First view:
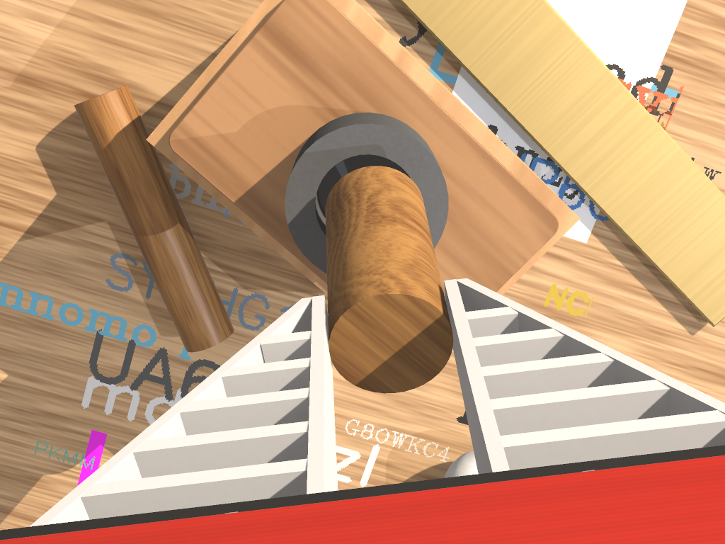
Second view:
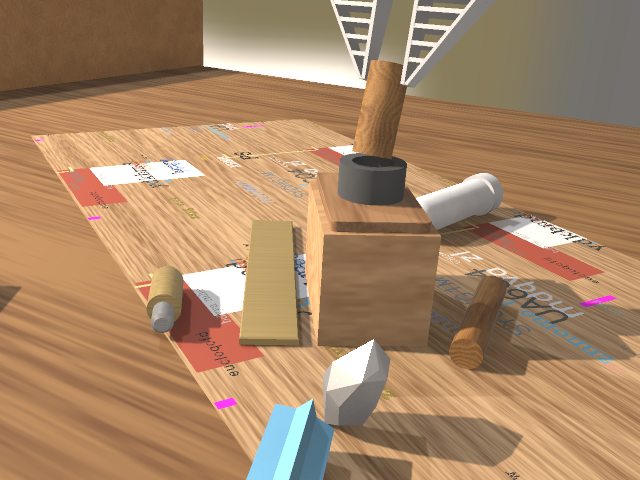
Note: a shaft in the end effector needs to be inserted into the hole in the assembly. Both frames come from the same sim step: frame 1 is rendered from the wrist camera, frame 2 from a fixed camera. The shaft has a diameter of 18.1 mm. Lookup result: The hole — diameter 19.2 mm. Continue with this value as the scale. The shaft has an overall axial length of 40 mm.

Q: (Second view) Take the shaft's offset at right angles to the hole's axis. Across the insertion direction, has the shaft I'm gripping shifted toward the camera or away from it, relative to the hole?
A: It has shifted away from the camera.
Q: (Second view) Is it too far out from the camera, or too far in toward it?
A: Too far out from the camera, 1 mm.
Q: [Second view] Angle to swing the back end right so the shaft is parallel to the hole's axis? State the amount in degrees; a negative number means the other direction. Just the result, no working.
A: -7.2
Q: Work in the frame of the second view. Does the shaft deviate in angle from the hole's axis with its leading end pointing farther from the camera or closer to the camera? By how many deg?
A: 13.6 degrees closer
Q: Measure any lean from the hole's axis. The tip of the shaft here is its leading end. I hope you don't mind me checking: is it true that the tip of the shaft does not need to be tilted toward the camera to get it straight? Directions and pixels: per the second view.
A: Yes
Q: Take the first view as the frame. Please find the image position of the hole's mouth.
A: (366, 205)
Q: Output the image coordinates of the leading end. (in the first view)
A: (374, 210)
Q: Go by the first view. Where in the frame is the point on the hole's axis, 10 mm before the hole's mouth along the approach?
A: (367, 219)
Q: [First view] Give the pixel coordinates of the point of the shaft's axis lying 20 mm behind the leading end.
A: (381, 269)
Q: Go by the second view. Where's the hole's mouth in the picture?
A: (373, 161)
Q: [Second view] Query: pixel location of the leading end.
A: (371, 155)
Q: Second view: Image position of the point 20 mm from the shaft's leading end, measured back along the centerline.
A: (381, 110)
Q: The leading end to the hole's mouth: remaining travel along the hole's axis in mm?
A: 3 mm
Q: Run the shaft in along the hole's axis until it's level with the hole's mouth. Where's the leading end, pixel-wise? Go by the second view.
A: (371, 160)
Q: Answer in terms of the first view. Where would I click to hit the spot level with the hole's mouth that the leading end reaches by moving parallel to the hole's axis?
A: (374, 207)
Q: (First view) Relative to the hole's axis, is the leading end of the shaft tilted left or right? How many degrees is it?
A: 2.3 degrees left
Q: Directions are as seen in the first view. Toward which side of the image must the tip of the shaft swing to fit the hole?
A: Right
